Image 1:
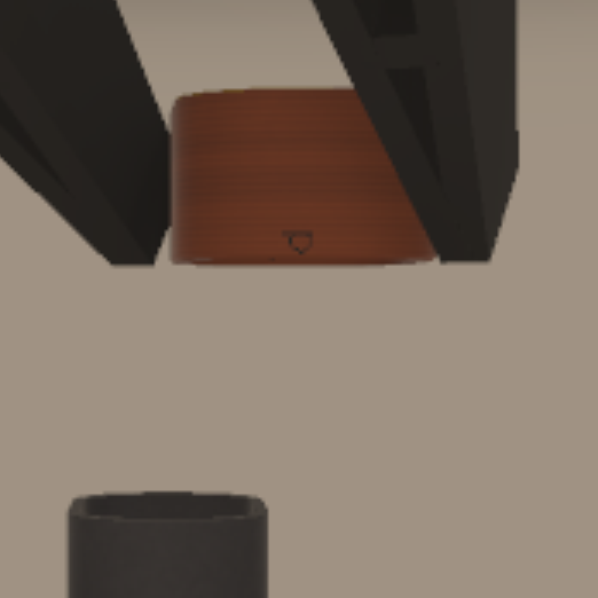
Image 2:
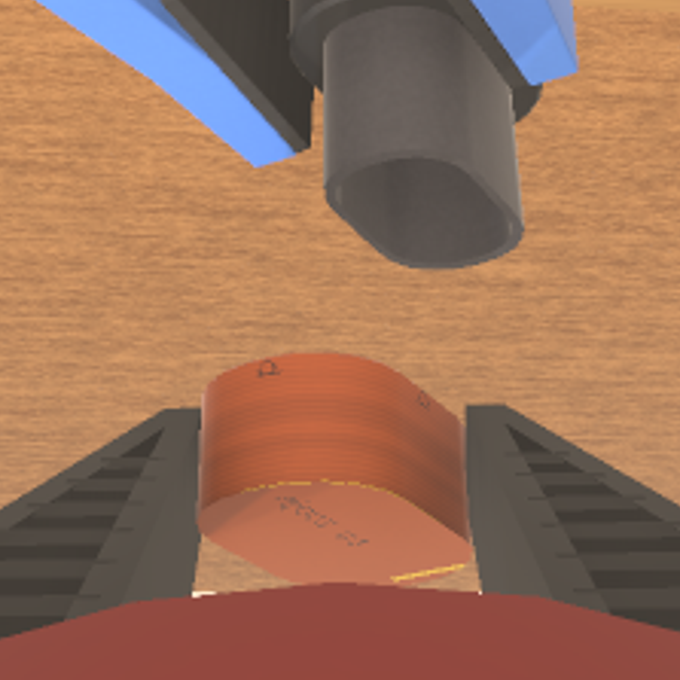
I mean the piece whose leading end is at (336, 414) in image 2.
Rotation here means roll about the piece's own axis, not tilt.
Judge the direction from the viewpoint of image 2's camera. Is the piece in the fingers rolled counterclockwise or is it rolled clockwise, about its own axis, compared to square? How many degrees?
29.6 degrees counterclockwise

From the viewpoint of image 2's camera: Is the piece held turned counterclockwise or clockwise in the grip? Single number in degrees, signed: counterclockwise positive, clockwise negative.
+29.6

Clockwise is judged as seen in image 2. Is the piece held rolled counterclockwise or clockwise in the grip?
Counterclockwise
